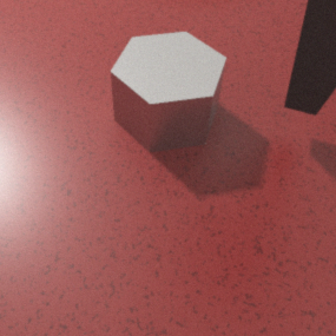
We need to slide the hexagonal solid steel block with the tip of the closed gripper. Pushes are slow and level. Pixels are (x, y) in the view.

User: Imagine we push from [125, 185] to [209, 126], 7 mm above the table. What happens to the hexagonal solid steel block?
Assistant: It slides, and turns counterclockwise by about 45° (seen from above).
